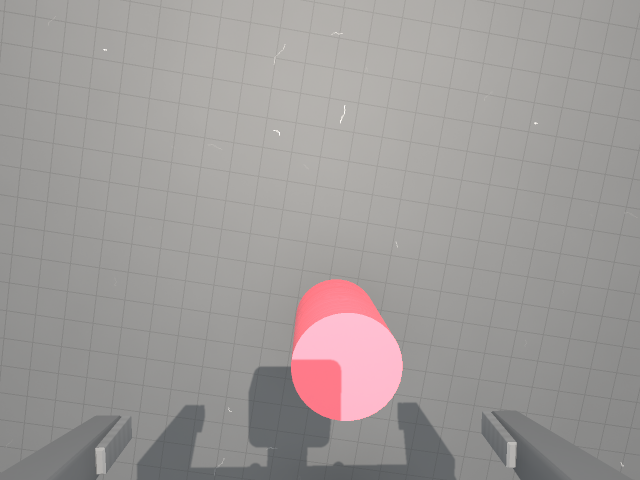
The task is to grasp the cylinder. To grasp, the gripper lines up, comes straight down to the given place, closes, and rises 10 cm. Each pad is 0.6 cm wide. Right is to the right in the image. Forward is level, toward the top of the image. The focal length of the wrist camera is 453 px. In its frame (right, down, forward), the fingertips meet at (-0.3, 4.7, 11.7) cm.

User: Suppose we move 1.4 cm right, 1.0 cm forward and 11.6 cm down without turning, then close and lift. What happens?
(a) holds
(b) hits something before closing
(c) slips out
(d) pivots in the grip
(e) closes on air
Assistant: c
